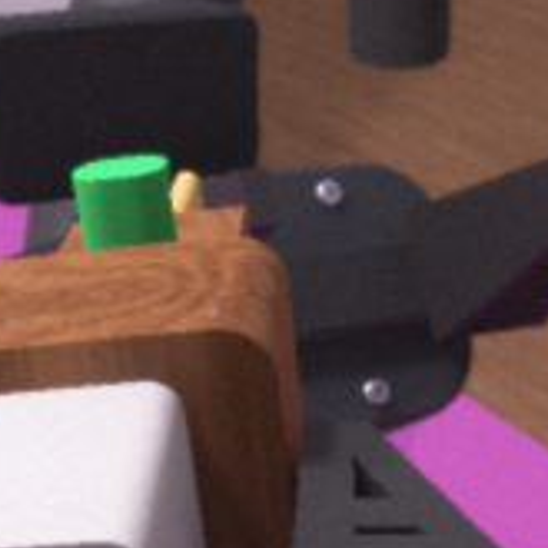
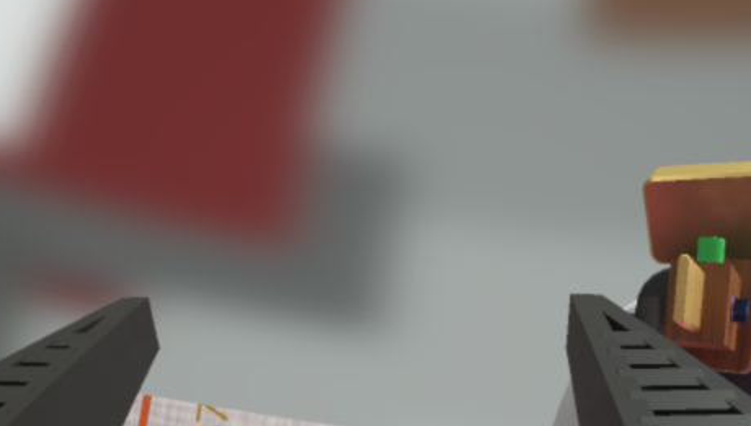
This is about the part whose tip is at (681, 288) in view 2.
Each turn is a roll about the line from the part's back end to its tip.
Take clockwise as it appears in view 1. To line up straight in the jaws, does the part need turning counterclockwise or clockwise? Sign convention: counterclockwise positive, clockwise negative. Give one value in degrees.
-5
